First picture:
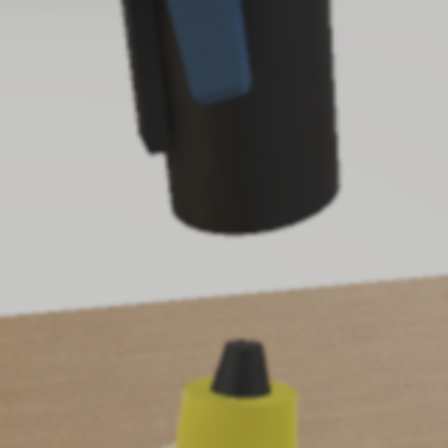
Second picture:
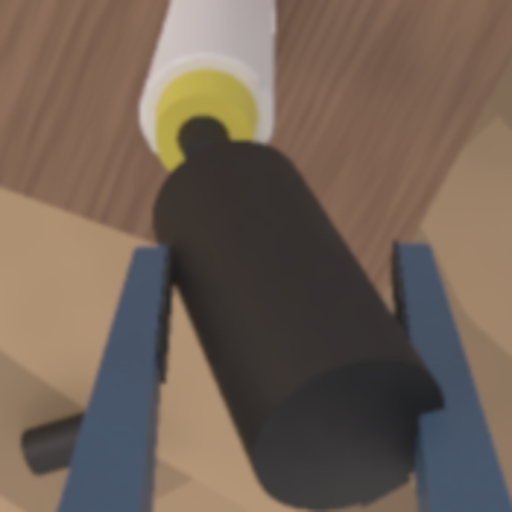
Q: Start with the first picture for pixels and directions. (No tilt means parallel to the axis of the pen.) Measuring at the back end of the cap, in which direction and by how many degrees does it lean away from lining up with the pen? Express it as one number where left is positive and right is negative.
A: +9°

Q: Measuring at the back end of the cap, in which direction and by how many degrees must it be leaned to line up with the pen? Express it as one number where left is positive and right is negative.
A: -9°

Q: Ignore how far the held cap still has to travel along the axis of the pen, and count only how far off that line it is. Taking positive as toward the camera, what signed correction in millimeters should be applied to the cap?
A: -4 mm

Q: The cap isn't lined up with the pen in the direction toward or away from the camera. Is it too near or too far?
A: Too near

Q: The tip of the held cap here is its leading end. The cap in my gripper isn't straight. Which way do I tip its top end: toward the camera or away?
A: Away from the camera.

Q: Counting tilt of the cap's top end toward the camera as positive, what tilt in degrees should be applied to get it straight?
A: -16°

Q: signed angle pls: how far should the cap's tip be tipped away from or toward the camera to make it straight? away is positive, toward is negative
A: -16°
